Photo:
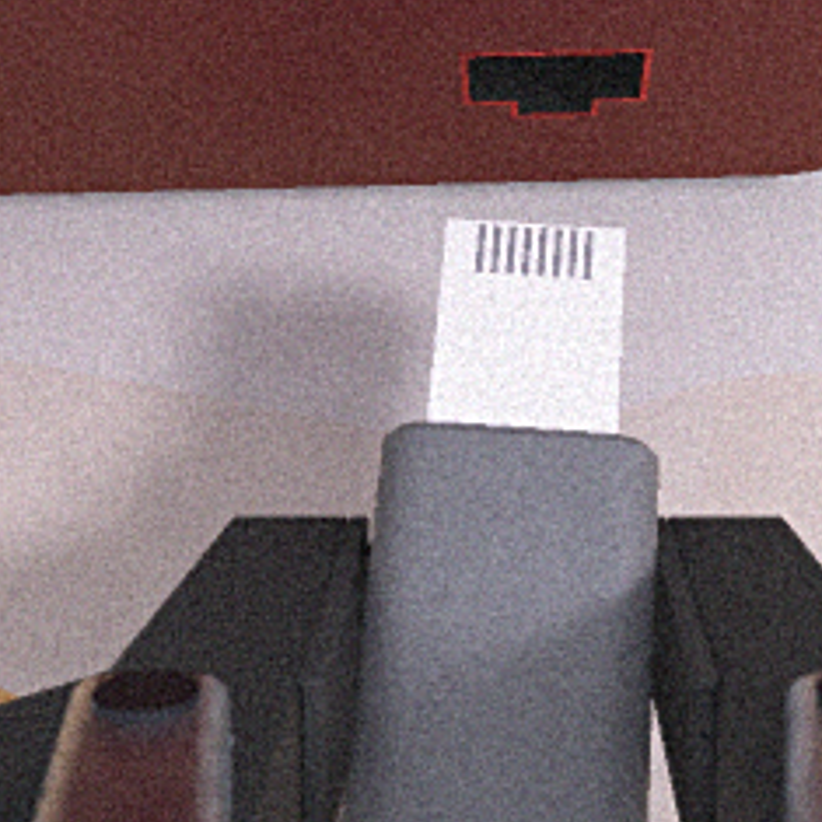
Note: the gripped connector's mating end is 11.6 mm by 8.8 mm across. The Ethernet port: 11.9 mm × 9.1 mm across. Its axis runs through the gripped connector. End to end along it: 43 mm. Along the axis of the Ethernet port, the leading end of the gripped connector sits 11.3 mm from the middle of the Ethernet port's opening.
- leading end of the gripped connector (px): (535, 243)
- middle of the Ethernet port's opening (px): (555, 77)
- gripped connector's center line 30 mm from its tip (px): (503, 700)
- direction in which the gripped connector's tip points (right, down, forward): [0.07, -0.88, 0.46]
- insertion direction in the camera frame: [-0.02, -0.93, 0.38]
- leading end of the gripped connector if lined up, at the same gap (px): (560, 230)
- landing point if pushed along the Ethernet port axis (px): (531, 92)
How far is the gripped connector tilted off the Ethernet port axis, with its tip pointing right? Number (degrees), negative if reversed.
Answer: 5
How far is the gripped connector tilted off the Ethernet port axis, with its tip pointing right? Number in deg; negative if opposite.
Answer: 5
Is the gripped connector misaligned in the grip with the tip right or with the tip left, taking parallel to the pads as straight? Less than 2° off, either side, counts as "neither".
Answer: right
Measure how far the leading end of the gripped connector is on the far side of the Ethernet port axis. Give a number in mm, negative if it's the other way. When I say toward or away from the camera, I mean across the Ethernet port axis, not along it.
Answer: 2.2
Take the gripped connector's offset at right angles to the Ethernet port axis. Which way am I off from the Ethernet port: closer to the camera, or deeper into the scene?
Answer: Deeper into the scene.
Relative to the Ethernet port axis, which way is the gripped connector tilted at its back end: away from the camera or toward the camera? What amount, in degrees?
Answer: toward, 6°
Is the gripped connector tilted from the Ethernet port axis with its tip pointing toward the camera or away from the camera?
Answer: away
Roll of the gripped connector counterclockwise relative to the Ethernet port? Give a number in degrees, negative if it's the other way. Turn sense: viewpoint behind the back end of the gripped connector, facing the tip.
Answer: -1
